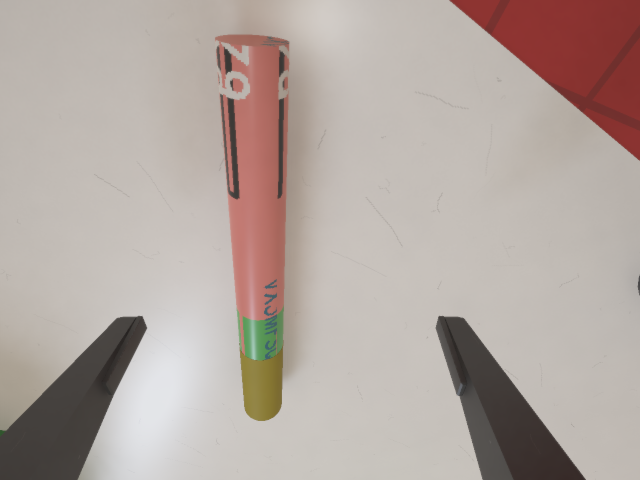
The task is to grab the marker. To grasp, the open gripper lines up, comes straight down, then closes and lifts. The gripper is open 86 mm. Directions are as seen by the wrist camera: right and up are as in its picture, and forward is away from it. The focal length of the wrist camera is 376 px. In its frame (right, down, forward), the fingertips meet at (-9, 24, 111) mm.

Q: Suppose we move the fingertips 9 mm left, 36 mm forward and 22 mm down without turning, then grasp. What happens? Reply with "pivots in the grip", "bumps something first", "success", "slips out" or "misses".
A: success

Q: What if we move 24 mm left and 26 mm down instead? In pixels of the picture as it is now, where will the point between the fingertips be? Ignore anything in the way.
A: (207, 408)

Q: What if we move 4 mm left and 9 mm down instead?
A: (275, 352)
